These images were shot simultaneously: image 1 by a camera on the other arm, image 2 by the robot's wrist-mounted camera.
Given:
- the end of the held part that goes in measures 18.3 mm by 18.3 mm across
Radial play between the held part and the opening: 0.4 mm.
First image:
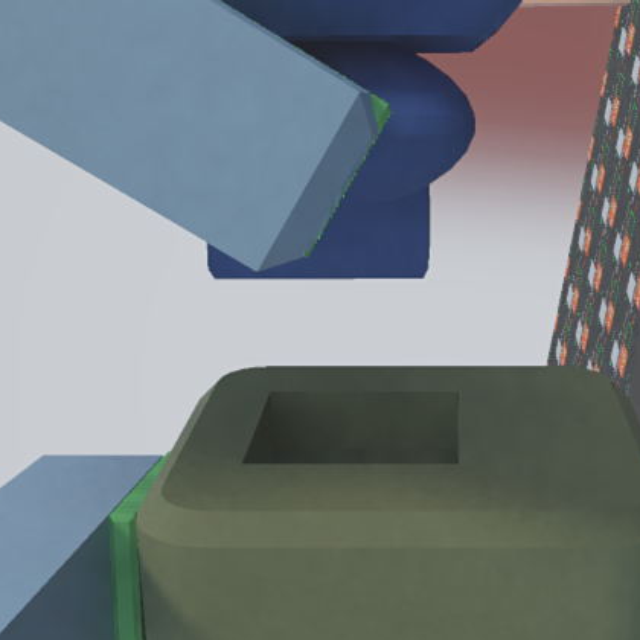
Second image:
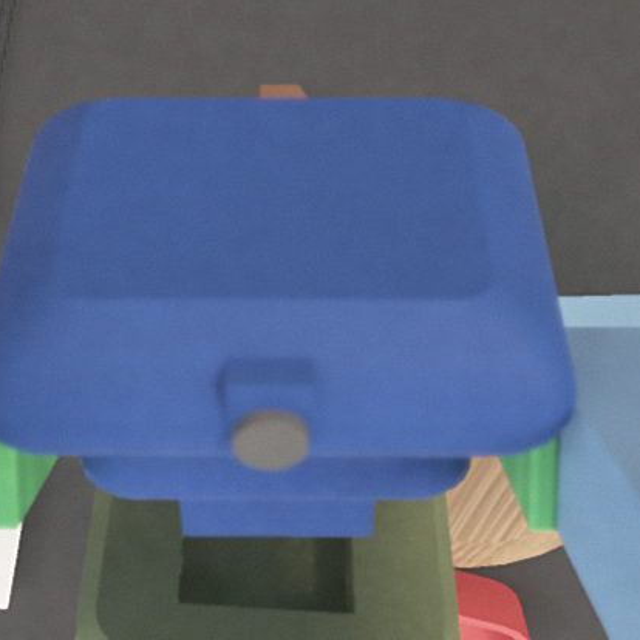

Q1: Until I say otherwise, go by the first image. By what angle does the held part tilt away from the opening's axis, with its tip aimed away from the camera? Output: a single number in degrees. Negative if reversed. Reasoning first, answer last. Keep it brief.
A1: If it were straight, the held part would be seen about 77° from end-on
It's seen about 83° from end-on
Its back end leans 83 - 77 = 6° away from the camera, so its tip points toward the camera
Answer: -6
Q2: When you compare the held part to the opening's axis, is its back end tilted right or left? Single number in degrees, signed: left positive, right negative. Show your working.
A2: Tip at [328, 265]
20 mm back along its center line: [322, 35]
If it were straight, that would be at [321, 35]
The difference has a component of 1.3 px right
At about 11.71 px/mm, that's 1.3 / 11.71 = 0.1 mm
Its back end leans asin(0.1 / 20) = 0° that way
Answer: 0
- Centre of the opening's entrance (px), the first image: [358, 425]
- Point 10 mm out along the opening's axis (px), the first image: [356, 322]
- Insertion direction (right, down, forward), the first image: [0.00, 0.95, 0.32]
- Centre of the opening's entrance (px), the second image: [268, 534]
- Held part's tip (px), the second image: [279, 465]
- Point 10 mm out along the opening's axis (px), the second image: [276, 479]
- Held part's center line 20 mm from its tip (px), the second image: [276, 329]
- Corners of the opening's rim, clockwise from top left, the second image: [189, 462], [350, 473], [355, 614], [177, 603]
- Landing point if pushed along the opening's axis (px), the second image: [266, 552]
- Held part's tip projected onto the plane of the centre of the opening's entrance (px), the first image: [332, 424]
